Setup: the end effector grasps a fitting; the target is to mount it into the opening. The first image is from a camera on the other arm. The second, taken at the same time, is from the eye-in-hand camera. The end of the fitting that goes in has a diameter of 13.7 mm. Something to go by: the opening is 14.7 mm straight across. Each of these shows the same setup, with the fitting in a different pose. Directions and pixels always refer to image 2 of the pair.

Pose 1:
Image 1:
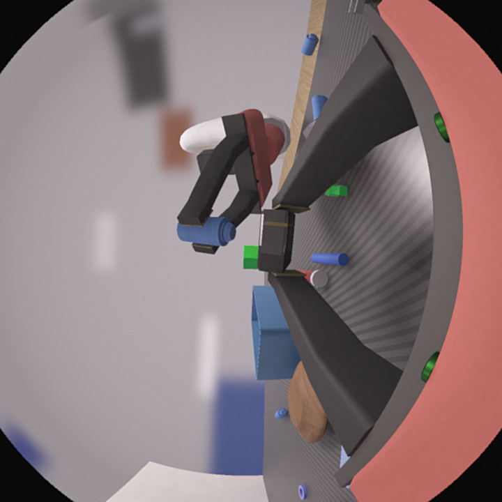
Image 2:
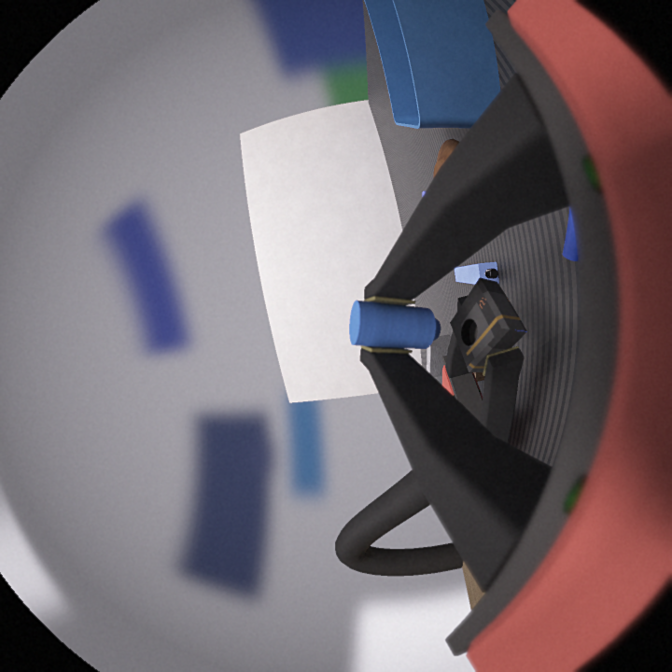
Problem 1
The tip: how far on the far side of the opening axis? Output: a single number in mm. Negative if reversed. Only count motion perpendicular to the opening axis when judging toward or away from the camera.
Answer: -0.5
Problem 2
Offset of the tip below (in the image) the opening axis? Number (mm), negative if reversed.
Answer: 0.0
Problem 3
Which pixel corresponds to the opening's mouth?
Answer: (469, 332)
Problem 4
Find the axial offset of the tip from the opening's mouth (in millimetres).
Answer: 22.1 mm

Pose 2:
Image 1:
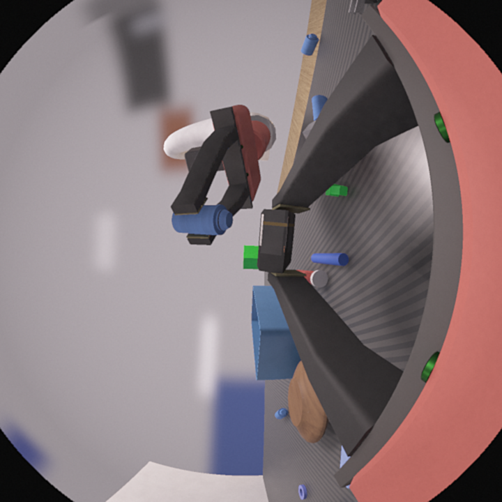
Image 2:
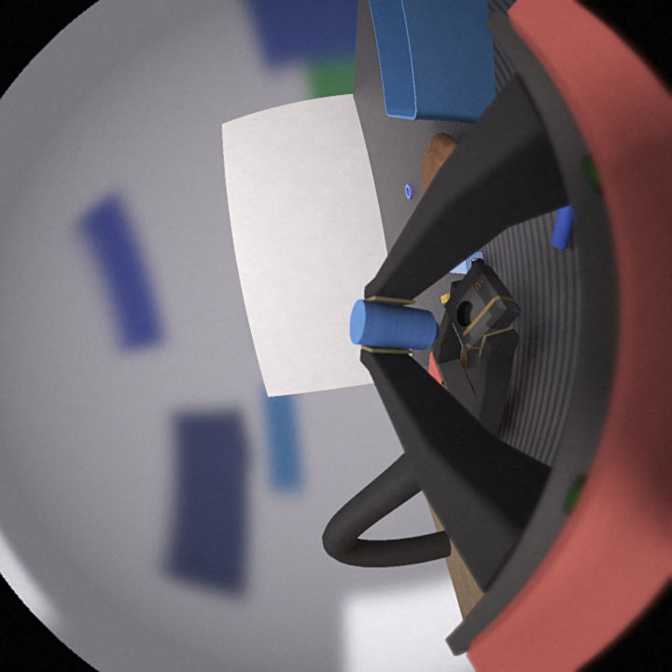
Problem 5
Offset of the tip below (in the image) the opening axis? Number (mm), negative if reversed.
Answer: 11.0
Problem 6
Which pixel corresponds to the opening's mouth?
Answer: (465, 313)
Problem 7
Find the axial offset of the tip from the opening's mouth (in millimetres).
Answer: 21.9 mm

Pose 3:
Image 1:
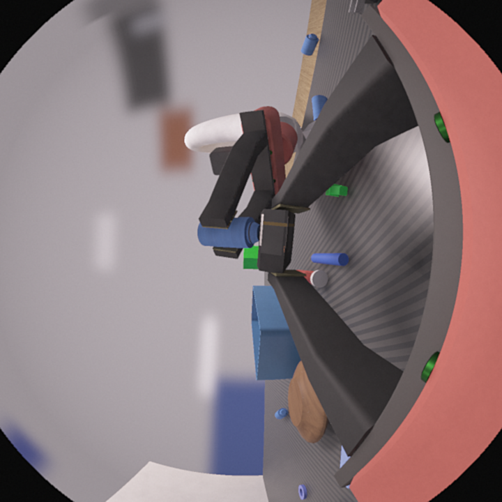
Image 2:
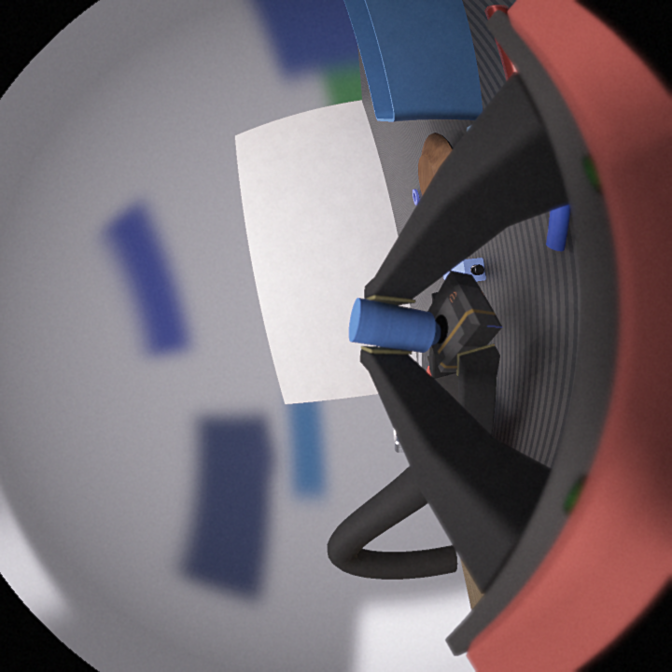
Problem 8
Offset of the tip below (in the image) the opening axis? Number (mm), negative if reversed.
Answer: 2.6
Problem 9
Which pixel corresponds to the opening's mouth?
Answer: (440, 329)
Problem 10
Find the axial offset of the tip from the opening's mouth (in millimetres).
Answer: 2.9 mm

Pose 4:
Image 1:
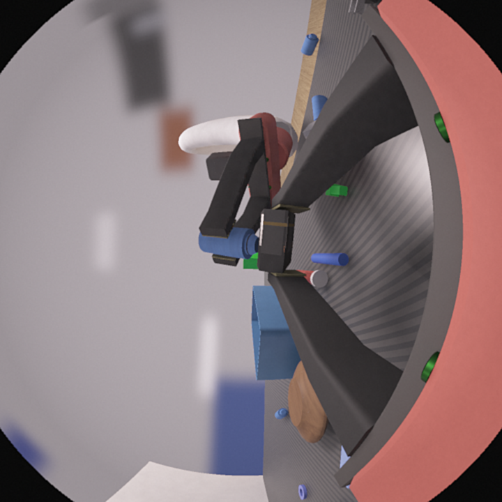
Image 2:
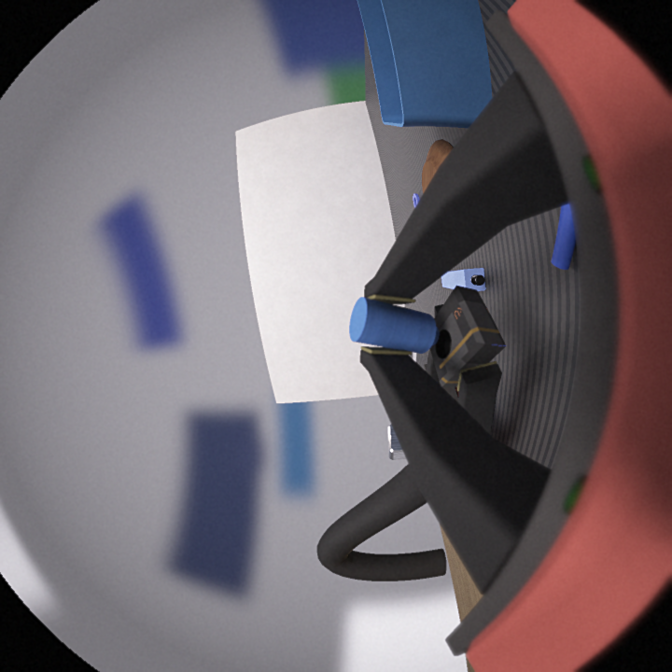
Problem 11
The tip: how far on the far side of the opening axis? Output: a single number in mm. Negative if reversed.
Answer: 4.7
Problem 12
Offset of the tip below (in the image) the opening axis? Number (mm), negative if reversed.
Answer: -3.7
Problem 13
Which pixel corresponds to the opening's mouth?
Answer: (443, 344)
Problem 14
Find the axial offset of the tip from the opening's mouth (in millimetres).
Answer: 3.6 mm

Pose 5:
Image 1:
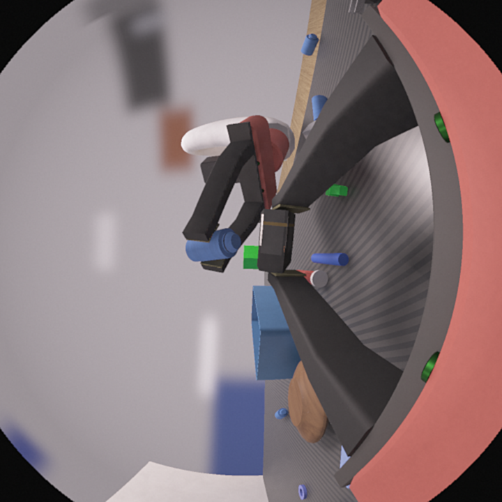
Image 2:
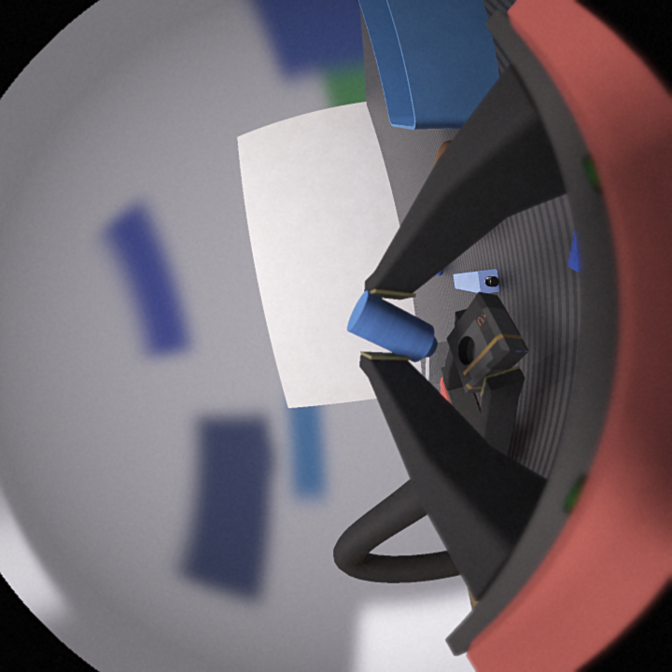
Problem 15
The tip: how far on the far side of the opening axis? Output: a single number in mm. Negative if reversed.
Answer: 6.9
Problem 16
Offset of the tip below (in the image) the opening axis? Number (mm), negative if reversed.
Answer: -0.5
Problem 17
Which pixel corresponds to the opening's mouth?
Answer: (466, 350)
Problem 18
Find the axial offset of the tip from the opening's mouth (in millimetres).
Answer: 17.2 mm
